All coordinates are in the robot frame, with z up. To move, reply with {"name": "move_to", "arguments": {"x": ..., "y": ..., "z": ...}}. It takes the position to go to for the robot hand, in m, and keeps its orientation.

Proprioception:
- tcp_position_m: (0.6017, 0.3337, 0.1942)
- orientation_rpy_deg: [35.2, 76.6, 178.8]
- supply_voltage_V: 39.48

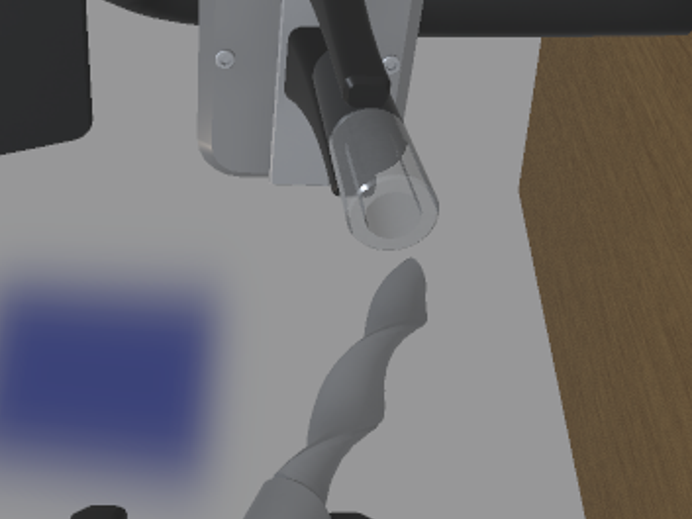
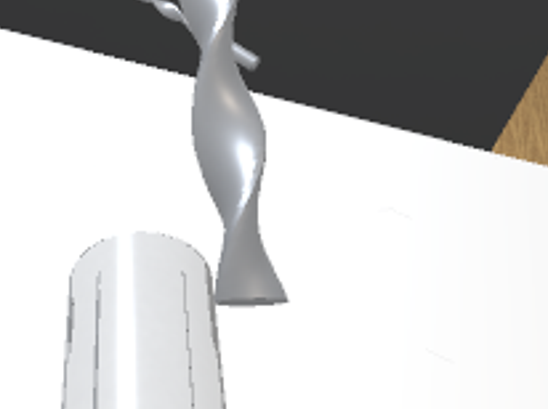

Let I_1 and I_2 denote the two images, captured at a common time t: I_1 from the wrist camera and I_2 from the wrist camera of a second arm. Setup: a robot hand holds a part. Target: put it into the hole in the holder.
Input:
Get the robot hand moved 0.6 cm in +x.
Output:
{"name": "move_to", "arguments": {"x": 0.6077, "y": 0.3337, "z": 0.1942}}
